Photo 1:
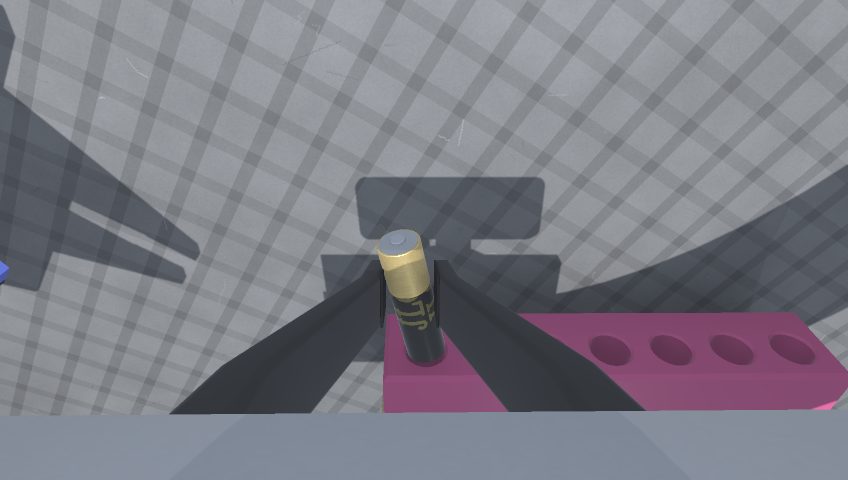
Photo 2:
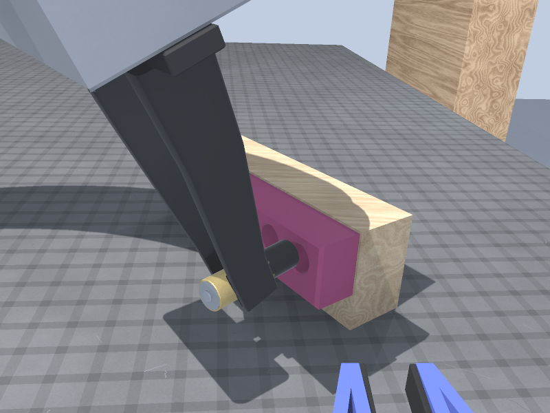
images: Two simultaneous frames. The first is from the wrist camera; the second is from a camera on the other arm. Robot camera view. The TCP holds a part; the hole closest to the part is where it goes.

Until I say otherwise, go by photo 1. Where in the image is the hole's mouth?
(425, 349)
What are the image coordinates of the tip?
(426, 348)
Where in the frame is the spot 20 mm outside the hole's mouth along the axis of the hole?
(426, 312)
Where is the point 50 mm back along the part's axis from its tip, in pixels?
(398, 241)
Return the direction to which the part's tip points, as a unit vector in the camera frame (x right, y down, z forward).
[0.19, 0.80, 0.56]
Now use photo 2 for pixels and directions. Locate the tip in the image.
(288, 253)
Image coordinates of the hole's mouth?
(297, 258)
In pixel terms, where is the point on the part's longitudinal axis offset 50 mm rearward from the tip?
(208, 295)
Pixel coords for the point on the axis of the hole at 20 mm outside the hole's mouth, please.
(264, 270)
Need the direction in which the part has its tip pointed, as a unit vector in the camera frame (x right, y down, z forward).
[0.68, -0.29, 0.67]
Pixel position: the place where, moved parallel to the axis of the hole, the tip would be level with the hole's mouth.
(298, 249)
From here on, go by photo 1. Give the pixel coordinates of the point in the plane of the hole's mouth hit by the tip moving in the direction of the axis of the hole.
(425, 359)
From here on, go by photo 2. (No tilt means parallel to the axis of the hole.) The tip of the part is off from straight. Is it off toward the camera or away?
away
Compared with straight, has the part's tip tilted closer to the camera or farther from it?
Farther from the camera.
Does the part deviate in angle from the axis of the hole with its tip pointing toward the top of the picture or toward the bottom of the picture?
Up
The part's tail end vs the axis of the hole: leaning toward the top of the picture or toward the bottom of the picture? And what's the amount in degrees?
Down, 7 degrees
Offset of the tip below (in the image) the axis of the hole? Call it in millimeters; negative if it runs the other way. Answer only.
-4
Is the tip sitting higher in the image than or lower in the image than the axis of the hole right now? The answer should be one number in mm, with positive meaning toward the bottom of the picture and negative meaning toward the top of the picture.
-4
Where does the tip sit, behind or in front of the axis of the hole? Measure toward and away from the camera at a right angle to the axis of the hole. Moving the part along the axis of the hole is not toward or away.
In front
